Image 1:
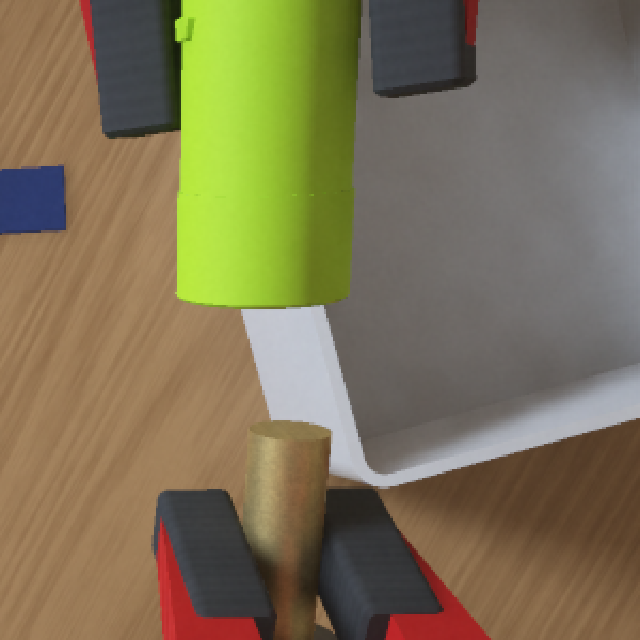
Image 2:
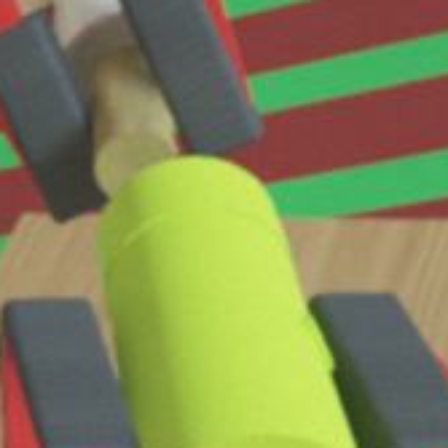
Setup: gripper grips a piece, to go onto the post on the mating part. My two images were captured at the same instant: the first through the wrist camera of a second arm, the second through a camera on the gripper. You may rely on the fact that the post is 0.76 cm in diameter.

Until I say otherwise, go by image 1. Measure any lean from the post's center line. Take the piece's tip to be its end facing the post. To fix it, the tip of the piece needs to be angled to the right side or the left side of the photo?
It needs to be angled to the left side.
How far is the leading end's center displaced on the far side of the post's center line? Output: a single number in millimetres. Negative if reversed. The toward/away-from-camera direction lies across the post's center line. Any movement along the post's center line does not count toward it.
1.4
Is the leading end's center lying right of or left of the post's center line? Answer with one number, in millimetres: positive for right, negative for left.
-3.5
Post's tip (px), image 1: (290, 430)
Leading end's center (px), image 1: (261, 296)
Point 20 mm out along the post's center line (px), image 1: (307, 213)
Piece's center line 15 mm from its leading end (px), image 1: (267, 127)
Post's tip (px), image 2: (136, 168)
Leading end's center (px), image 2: (185, 236)
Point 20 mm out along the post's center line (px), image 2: (148, 271)
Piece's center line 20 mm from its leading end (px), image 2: (214, 354)
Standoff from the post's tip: 12.3 mm
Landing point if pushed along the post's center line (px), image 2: (175, 175)
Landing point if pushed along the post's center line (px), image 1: (252, 424)
